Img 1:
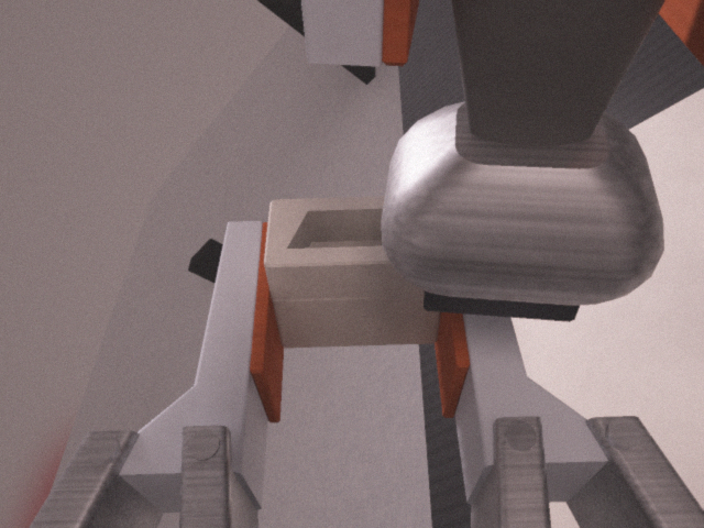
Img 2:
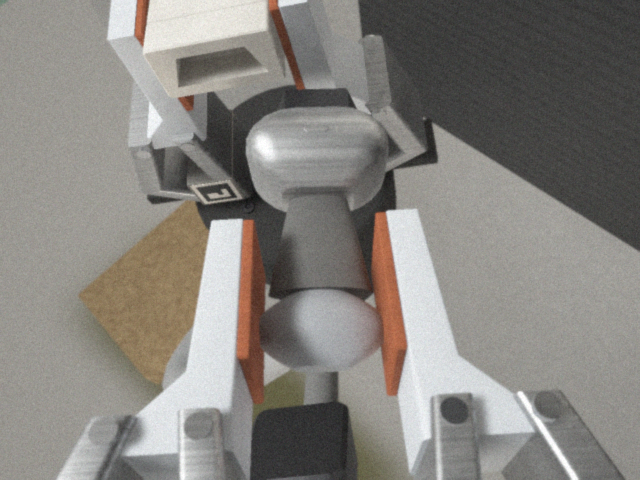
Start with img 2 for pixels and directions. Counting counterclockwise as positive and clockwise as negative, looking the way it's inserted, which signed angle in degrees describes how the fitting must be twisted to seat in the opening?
9°
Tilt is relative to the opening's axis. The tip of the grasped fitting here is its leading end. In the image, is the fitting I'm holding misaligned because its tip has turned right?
Yes
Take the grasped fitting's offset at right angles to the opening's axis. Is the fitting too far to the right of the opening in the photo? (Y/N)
Y
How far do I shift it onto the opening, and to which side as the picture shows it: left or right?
25.5 mm to the left
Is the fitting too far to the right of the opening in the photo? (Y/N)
Y
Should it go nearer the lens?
Yes
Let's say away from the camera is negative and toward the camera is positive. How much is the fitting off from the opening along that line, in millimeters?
-10.6 mm
